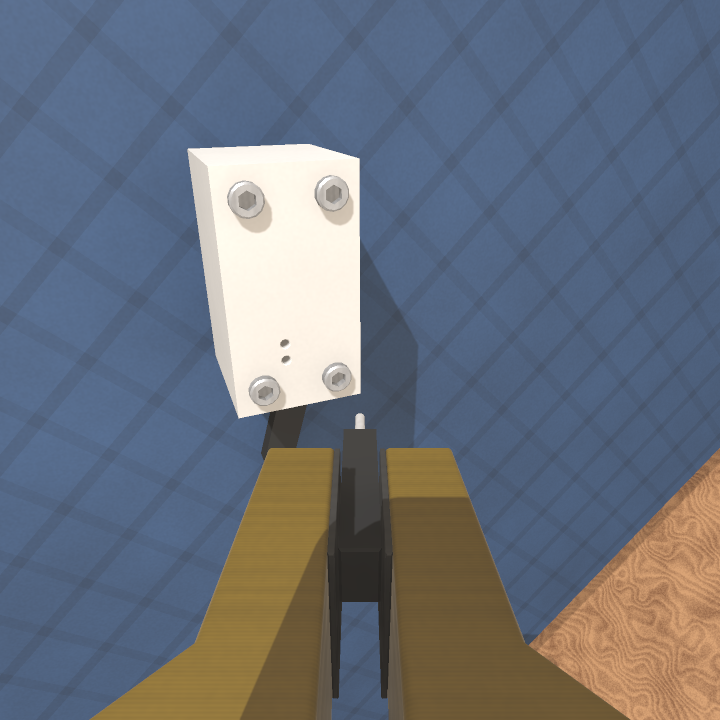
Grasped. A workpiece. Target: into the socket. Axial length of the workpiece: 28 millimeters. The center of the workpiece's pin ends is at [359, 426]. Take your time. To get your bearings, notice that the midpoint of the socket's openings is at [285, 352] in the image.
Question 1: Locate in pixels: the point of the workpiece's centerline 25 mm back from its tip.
[359, 553]

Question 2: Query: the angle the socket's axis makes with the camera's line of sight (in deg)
28 degrees

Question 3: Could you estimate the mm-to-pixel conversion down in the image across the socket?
4.6

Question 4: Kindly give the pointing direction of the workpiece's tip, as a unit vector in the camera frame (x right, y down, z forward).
[0.00, -0.45, 0.89]

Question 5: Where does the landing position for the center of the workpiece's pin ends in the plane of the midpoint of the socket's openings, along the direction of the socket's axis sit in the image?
[304, 350]

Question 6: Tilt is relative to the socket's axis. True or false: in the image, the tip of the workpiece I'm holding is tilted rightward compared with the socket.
True

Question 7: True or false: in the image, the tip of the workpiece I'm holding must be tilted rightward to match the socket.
False

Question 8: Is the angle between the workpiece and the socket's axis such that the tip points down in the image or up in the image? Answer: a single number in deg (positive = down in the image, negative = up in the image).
-1

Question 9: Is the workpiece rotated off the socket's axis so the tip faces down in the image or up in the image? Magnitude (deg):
up, 1 degree

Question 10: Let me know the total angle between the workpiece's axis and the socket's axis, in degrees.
22 degrees
